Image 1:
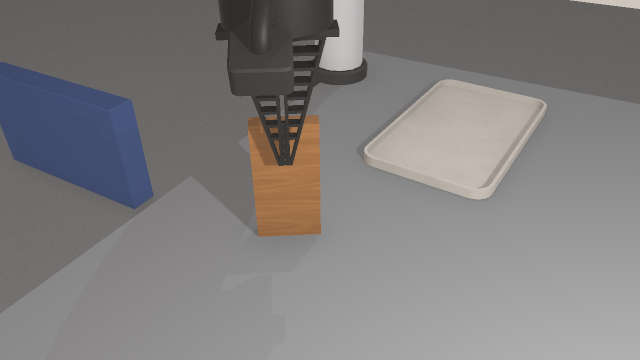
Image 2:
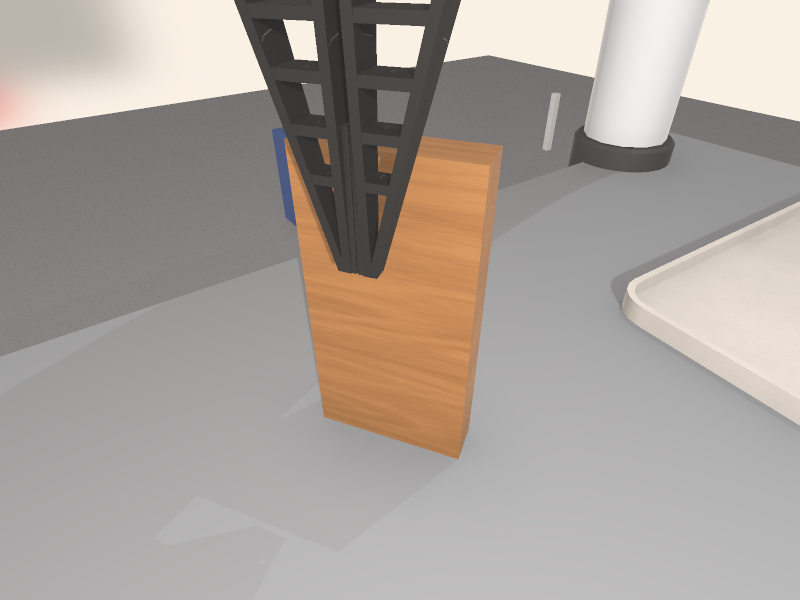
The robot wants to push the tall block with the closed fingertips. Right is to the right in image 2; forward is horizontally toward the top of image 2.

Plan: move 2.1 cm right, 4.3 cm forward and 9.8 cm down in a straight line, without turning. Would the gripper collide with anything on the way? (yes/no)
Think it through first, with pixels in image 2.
Path of the gripper's tip: (361, 270) to (421, 396)
Height above the table: 9.4 cm to -0.4 cm
After 2.7 cm, a finger hits the tall block at (453, 160).
Answer: yes
